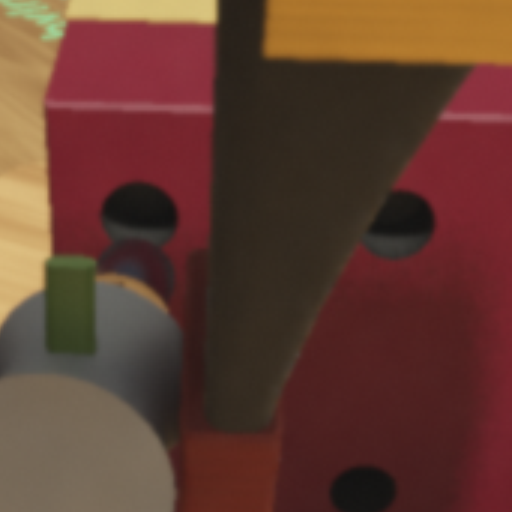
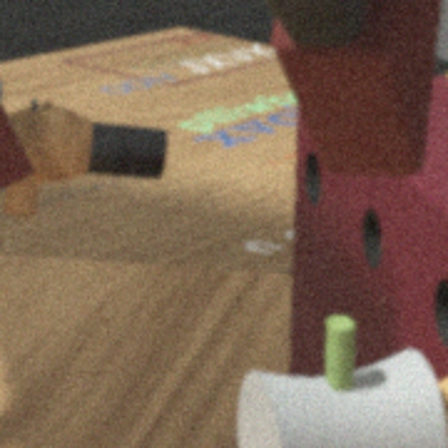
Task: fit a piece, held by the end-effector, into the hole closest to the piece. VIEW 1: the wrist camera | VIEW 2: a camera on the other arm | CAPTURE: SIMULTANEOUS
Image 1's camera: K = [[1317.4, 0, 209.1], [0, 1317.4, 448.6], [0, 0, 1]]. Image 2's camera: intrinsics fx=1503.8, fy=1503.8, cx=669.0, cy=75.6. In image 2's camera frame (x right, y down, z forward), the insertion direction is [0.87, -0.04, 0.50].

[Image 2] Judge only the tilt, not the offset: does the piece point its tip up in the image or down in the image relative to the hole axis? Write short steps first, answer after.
Tip at x=163, y=154
20 mm back along its center line: x=45, y=143
If it were straight, that would be at x=44, y=162
The difference has a component of 18.4 px up in the image
At about 5.71 px/mm, that's 18.4 / 5.71 = 3.2 mm
Its rear end leans asin(3.2 / 20) = 9° that way, so its tip points down in the image
Answer: Down
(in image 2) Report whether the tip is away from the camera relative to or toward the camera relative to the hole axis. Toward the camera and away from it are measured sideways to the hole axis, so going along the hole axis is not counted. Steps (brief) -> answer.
Image 2: tip at x=163, y=154, hole at x=312, y=178
Image 1: tip at x=135, y=275, hole at x=139, y=217
Let g be the gap along the axis, d the offset away from image 2's camera, and s the offset downward in image 2
s ≈ -6.4 mm
In image 2 it looks 26.1 mm out along the axis: 0.96 g + 0.28 d = 26.1
In image 1 it looks 0.3 mm across the axis (right is positive): -0.91 d + 0.41 s = 0.3
Solving: g = 28.1 mm, d = -3.2 mm
Answer: Toward
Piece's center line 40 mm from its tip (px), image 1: x=70, y=437
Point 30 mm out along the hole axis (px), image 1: x=125, y=335
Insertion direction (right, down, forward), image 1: [0.01, -0.60, 0.80]
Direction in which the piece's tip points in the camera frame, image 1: [0.10, -0.48, 0.87]
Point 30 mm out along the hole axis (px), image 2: x=151, y=190
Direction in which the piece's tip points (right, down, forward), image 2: [0.88, 0.12, 0.45]
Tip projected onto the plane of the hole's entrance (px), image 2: x=315, y=144
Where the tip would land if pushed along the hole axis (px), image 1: x=147, y=169
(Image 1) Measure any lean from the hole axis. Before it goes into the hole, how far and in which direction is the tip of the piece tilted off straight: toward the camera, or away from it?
8° away from the camera
